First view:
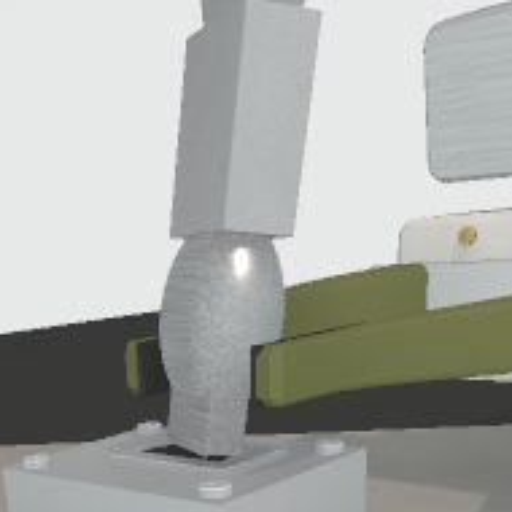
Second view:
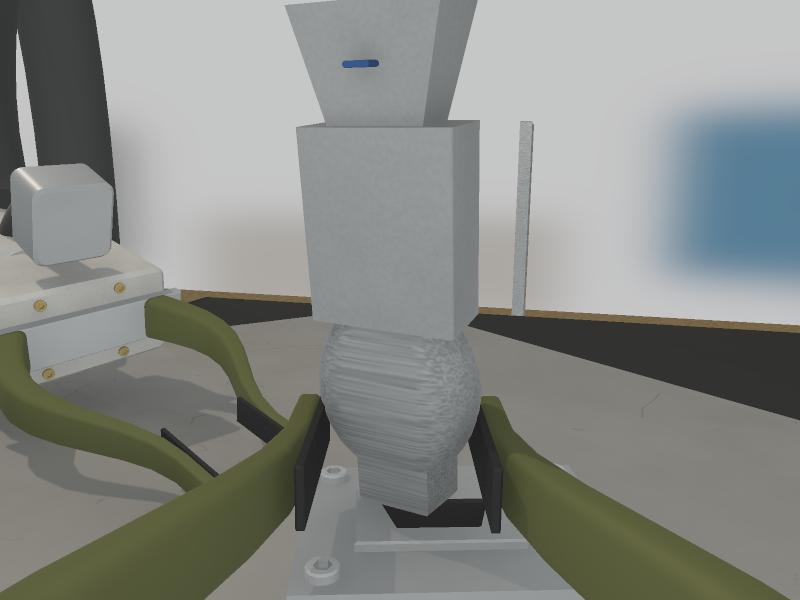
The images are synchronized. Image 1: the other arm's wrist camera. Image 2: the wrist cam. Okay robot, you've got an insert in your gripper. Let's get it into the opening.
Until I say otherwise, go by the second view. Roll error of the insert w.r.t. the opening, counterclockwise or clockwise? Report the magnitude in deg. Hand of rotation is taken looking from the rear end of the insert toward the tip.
Clockwise, 28°
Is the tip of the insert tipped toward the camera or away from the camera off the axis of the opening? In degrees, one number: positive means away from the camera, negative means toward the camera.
10
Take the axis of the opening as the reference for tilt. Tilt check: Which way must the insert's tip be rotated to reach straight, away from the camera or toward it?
The tip must be rotated 10° toward the camera.
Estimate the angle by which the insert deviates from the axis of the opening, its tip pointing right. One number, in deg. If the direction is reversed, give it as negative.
2
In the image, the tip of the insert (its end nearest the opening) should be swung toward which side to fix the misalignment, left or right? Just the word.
left
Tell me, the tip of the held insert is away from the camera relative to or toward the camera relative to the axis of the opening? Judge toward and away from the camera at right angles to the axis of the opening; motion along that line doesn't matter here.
Away
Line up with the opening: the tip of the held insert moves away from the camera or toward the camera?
Toward
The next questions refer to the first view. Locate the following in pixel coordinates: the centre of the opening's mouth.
(195, 450)
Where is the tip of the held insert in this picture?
(205, 449)
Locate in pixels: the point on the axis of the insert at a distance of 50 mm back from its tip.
(234, 176)
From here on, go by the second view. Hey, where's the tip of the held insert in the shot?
(402, 494)
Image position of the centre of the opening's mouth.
(436, 512)
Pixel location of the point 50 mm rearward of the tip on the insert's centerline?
(393, 262)
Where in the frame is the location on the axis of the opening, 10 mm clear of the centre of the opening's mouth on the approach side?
(437, 466)
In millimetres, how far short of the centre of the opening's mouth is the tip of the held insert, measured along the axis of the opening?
1.8 mm
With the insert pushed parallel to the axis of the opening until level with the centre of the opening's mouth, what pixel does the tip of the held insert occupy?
(402, 502)
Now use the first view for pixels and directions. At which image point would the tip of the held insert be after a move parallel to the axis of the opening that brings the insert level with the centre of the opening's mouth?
(205, 458)
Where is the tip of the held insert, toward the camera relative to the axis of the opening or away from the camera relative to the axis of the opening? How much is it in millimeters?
Toward, 7.4 mm
